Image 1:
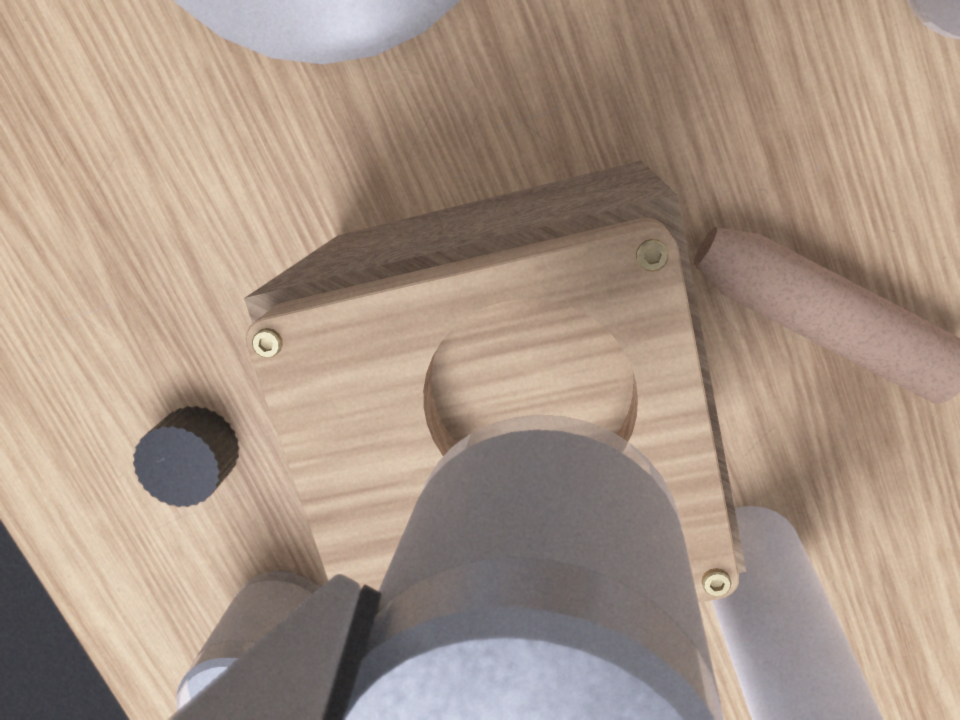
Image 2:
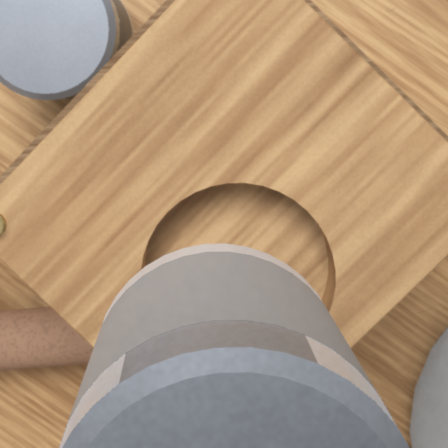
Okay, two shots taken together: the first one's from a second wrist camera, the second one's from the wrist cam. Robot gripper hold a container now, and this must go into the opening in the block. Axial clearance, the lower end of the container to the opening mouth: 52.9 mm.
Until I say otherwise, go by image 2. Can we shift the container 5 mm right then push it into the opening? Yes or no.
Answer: No. Swing the container's back end 2° left, pivoting on its leading end. Then make that move, and guide it straight in.

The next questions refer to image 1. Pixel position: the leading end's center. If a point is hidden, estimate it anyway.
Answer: (546, 533)

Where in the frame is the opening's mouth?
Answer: (529, 403)

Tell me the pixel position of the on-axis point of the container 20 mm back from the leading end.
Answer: (539, 602)

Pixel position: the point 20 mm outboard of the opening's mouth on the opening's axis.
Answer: (525, 439)

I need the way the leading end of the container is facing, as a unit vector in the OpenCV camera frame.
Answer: [0.12, -0.29, 0.95]

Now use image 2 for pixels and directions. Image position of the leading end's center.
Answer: (216, 359)

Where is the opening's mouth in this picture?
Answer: (237, 279)

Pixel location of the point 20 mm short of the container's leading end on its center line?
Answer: (221, 406)

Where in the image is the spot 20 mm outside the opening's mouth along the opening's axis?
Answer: (240, 302)

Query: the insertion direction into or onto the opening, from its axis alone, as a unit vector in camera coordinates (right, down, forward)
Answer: [0.04, -0.10, 0.99]

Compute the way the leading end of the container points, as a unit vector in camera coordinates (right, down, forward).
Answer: [0.00, -0.10, 1.00]

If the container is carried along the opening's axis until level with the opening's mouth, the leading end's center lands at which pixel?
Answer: (216, 281)

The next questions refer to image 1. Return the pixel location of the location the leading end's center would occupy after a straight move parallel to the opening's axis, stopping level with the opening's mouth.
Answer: (550, 412)

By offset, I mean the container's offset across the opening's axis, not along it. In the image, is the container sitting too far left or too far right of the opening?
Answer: Right

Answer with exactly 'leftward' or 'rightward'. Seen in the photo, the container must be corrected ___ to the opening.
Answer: leftward
